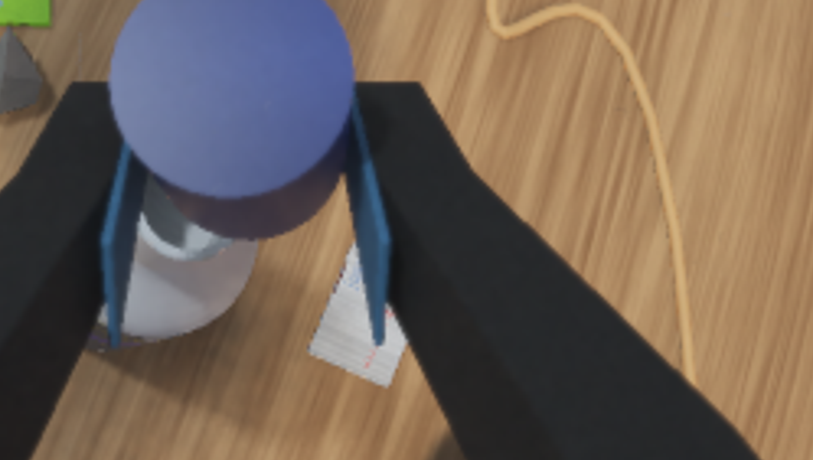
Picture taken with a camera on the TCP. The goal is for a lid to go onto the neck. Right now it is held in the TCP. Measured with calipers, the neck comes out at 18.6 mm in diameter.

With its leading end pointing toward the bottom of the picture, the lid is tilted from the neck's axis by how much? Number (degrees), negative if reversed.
0
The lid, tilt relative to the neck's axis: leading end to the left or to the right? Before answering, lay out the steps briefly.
Leading end at (249, 144)
30 mm back along its center line: (231, 78)
If it were straight, that would be at (319, 81)
The difference has a component of 85.1 px to the left
At about 10.18 px/mm, that's 85.1 / 10.18 = 8.4 mm
Its back end leans asin(8.4 / 30) = 16° that way, so its leading end points to the right
So: right
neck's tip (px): (190, 200)
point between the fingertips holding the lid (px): (245, 126)
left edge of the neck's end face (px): (130, 197)
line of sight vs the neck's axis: 14°
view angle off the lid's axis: 13°
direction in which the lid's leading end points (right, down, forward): [0.01, 0.28, 0.96]
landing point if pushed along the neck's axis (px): (190, 198)
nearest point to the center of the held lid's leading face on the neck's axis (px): (249, 147)
